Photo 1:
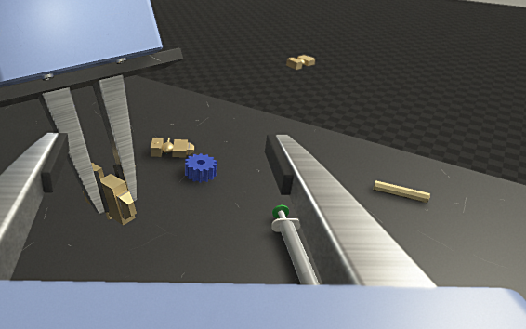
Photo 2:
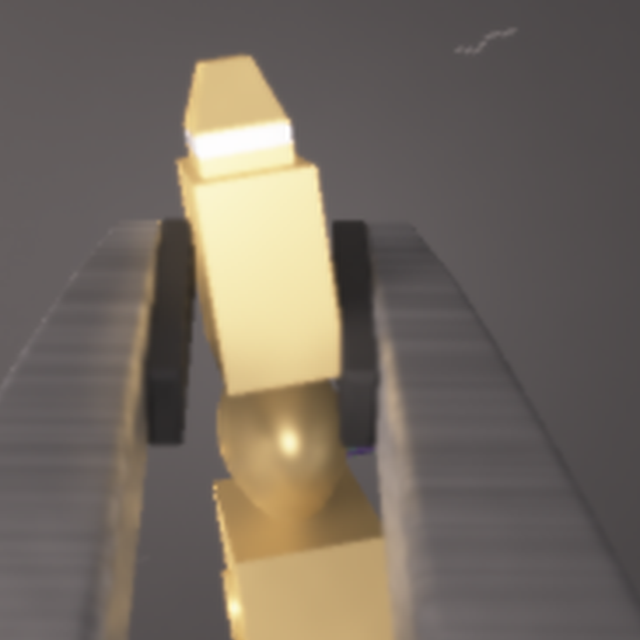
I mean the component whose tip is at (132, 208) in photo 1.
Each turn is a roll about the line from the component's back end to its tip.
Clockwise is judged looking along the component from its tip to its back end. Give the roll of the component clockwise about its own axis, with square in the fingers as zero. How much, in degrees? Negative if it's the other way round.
-6.0
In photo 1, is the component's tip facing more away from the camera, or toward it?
Toward
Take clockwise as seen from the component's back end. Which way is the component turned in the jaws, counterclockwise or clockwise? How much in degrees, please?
Clockwise, 6.0 deg
